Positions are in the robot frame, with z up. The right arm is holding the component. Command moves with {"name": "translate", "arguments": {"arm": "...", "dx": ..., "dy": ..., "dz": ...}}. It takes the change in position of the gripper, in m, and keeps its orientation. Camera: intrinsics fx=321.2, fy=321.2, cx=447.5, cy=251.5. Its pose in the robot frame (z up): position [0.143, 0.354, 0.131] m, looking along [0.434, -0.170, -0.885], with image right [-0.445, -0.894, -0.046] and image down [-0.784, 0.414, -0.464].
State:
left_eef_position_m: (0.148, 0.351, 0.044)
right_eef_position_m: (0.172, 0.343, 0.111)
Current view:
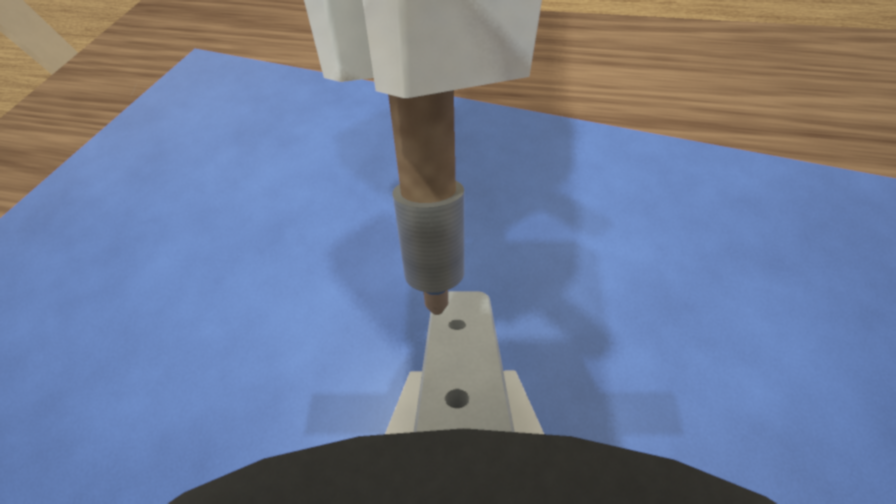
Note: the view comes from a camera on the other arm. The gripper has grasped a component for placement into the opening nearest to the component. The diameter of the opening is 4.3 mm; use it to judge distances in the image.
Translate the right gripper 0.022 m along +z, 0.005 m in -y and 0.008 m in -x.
{"name": "translate", "arguments": {"arm": "right", "dx": -0.008, "dy": -0.005, "dz": 0.022}}
